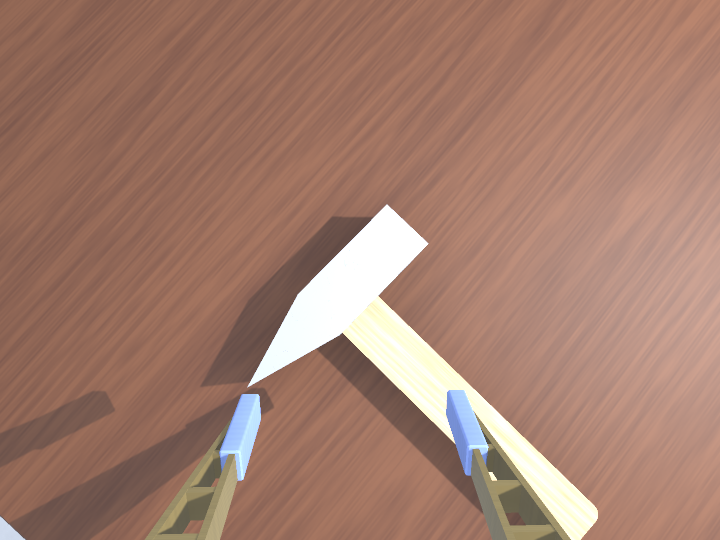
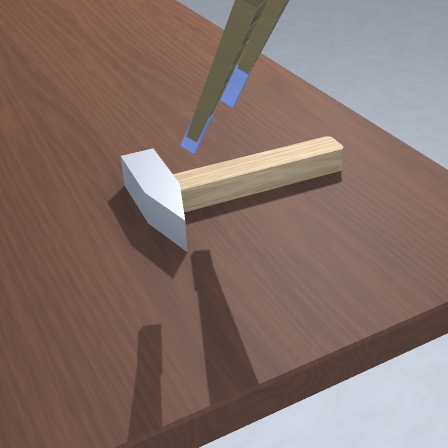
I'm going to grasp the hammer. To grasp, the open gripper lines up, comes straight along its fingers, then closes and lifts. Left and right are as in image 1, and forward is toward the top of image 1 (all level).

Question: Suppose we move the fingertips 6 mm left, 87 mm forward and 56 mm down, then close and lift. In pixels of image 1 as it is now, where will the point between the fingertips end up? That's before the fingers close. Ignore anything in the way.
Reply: [340, 204]

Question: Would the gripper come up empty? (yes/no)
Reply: yes

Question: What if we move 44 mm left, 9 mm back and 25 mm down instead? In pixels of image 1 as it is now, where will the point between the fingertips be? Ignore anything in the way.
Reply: [244, 416]

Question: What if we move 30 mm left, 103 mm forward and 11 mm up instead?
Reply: [268, 112]
